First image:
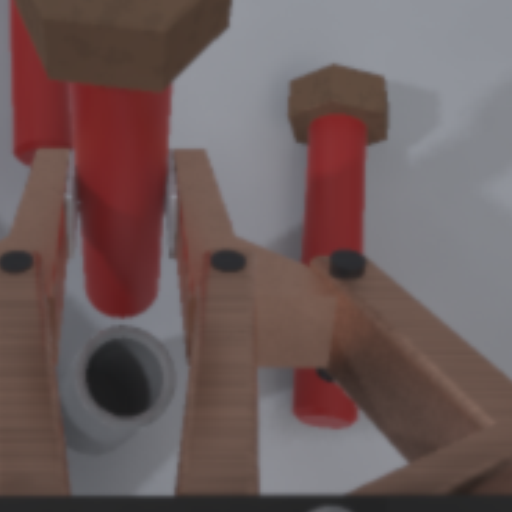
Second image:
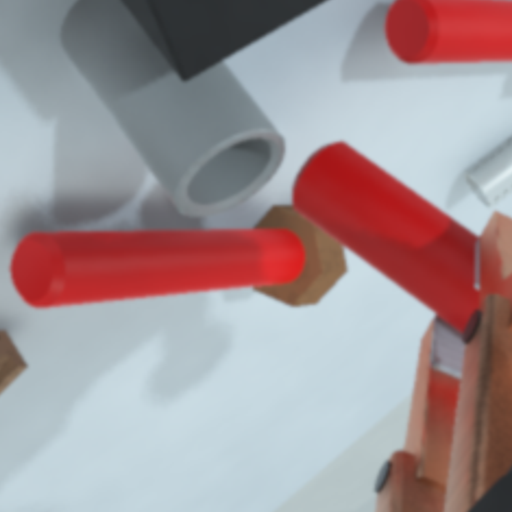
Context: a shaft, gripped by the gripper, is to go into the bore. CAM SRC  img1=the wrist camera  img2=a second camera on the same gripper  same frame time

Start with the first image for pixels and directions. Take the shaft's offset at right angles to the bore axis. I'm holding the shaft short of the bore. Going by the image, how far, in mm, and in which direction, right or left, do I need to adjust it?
1.0 mm, right
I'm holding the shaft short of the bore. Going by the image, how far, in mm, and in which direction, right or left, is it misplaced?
1.0 mm, left
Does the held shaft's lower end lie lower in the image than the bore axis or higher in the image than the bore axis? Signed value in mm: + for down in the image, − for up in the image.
-16.9
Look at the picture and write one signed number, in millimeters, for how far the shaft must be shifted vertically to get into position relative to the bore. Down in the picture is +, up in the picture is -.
+16.9 mm
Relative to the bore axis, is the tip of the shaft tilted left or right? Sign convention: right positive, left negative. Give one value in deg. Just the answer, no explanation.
12
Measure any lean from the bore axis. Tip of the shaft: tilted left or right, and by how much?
Right by 12°
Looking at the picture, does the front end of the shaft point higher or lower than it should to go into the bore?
lower
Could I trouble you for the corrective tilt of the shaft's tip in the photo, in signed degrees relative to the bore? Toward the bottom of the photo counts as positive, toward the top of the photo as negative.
-10°
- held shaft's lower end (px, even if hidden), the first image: (121, 288)
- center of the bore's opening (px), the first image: (125, 375)
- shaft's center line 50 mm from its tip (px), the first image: (121, 138)
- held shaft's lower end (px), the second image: (314, 172)
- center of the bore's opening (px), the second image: (233, 175)
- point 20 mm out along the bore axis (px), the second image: (304, 271)
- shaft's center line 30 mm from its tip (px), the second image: (452, 271)
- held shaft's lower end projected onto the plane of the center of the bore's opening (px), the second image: (309, 165)
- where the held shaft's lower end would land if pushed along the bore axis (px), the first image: (120, 290)
